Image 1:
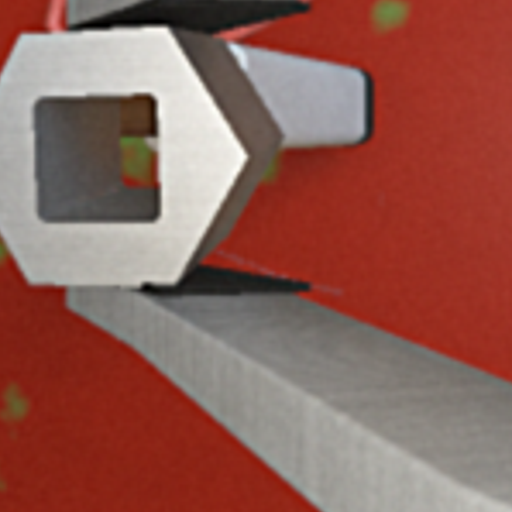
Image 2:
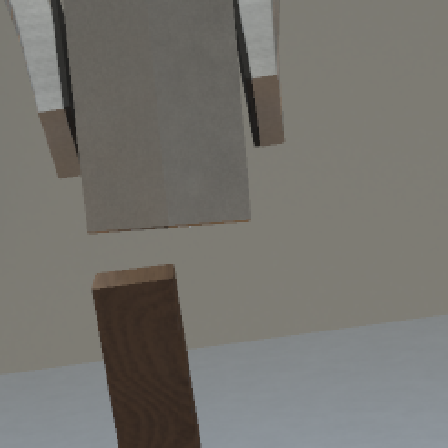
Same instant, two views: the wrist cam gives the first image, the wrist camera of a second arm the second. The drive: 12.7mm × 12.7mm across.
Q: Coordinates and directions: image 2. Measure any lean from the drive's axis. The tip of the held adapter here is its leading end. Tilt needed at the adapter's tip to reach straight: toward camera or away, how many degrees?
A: Away, 9°
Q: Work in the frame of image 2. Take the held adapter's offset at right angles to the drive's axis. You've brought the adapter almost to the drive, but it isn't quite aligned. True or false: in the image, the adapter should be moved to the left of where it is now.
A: True
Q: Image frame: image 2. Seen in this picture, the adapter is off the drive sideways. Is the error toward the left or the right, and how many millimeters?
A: Toward the right, 7.1 mm
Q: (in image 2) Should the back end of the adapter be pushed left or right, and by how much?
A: Left, 3°
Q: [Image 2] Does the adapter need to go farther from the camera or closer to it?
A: Closer to the camera, by 10.6 mm.
